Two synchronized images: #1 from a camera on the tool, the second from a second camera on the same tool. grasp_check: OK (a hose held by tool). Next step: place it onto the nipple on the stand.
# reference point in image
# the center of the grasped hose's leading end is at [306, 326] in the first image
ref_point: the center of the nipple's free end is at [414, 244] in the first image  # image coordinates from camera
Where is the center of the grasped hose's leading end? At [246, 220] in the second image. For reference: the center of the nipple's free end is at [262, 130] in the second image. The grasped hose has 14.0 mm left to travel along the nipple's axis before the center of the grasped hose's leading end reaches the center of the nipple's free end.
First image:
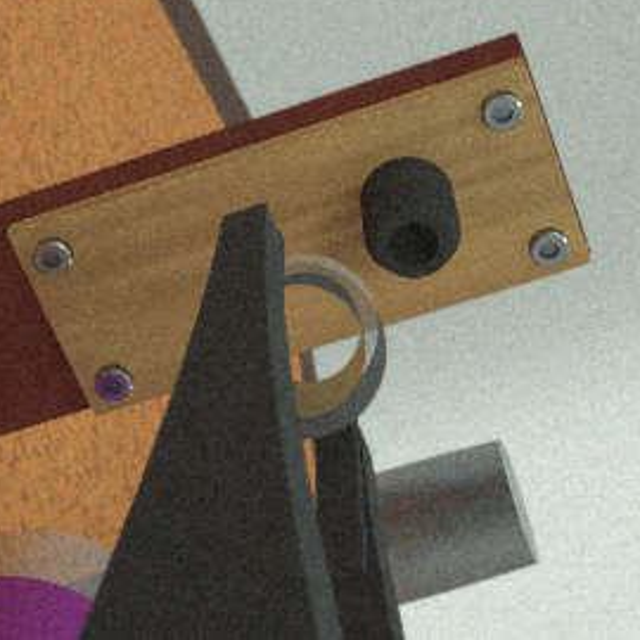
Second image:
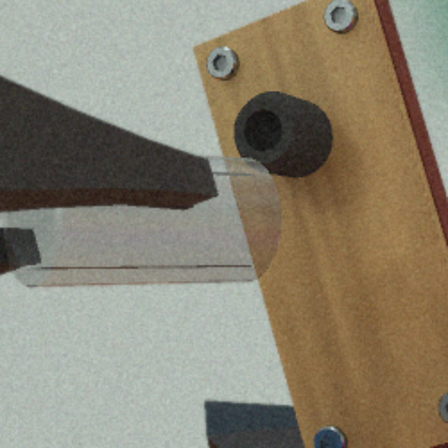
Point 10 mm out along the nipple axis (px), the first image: [419, 281]
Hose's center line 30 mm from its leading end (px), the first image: [301, 346]
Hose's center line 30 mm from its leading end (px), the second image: [65, 216]
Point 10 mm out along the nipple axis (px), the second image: [235, 123]
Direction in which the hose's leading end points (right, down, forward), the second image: [0.72, -0.01, 0.69]
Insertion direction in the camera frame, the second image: [0.30, 0.00, 0.95]
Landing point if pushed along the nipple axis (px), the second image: [283, 223]
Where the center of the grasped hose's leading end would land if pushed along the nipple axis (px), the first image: [305, 272]
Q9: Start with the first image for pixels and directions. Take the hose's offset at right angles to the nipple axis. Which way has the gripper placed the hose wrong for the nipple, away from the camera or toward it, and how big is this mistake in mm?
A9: Away from the camera, 3 mm.
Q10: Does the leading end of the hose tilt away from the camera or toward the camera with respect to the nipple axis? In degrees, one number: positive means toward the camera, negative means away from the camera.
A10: -29
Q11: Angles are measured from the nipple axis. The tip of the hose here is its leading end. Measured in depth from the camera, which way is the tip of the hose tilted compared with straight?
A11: Away from the camera
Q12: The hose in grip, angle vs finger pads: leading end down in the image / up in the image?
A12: Down
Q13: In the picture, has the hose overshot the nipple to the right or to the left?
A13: It has overshot to the left.
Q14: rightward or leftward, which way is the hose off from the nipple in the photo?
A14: leftward
